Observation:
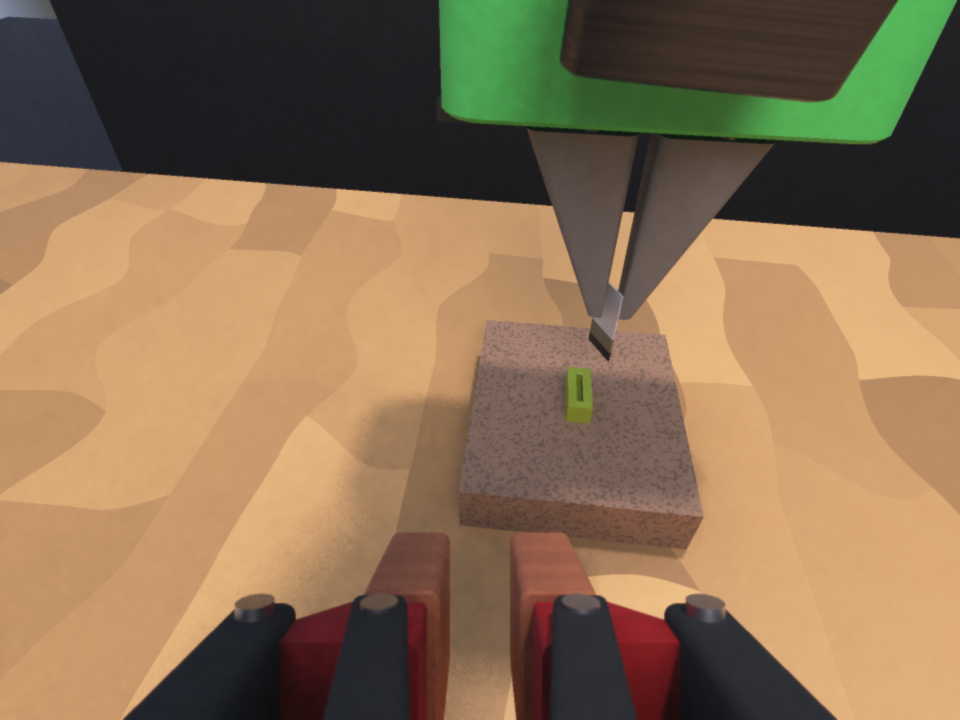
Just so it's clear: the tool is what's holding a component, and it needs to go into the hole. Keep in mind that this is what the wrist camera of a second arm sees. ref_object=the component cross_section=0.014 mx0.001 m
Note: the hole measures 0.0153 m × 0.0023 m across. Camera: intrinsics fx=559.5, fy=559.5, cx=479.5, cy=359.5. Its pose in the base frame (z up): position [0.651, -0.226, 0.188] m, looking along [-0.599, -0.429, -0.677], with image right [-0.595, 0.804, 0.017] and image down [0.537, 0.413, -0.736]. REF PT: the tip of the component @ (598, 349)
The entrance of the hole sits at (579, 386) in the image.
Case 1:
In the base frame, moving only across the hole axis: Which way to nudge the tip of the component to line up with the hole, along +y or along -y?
-y

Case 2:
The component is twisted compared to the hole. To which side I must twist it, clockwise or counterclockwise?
Clockwise

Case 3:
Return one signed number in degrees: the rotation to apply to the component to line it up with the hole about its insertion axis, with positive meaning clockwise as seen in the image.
28

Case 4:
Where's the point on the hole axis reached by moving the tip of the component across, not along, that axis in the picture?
(586, 355)

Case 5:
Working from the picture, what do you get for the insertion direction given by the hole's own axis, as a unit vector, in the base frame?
[0.00, 0.00, -1.00]

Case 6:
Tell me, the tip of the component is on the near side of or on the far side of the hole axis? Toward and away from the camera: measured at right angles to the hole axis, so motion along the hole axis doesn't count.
Far side

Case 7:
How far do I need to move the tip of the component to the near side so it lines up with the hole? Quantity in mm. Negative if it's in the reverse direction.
5

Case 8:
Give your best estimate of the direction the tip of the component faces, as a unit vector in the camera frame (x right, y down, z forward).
[-0.02, 0.76, 0.65]

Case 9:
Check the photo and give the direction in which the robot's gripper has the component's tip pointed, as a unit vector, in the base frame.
[0.03, 0.02, -1.00]

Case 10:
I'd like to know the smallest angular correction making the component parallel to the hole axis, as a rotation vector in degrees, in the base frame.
[-1, 2, 0]

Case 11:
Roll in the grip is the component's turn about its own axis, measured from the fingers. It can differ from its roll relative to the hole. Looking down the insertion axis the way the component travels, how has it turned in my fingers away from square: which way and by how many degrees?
Counterclockwise, 28 degrees

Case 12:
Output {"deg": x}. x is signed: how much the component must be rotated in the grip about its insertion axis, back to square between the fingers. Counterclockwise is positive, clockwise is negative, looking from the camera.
{"deg": -28}

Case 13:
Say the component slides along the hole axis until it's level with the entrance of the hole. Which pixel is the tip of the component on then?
(591, 381)
